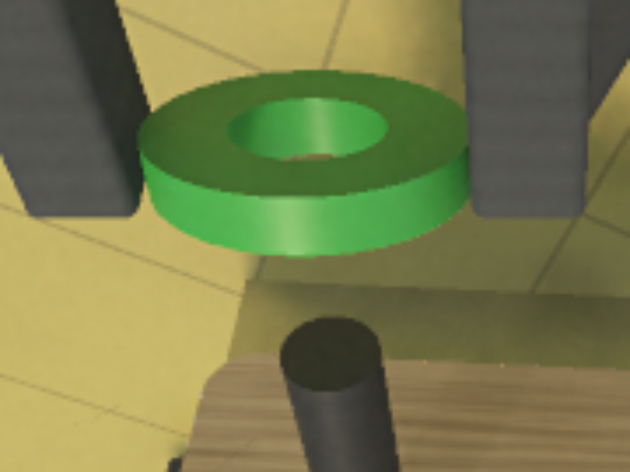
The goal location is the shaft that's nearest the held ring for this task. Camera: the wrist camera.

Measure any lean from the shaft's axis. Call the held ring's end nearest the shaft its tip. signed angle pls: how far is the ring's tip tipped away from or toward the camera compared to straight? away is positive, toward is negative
-15°

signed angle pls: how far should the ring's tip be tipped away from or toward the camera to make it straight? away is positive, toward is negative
+15°

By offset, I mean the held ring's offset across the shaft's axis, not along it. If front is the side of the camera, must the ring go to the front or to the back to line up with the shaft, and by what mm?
To the back, 2 mm.

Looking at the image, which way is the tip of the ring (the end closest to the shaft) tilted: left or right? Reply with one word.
left

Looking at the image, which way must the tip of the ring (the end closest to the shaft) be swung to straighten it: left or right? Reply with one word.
right

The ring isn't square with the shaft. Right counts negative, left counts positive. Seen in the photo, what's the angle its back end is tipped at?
-5°

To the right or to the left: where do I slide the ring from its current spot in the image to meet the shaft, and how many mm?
To the left, 2 mm

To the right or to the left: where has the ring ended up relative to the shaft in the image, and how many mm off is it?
To the right, 2 mm

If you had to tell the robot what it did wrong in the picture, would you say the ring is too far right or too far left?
I'd say it's too far right.
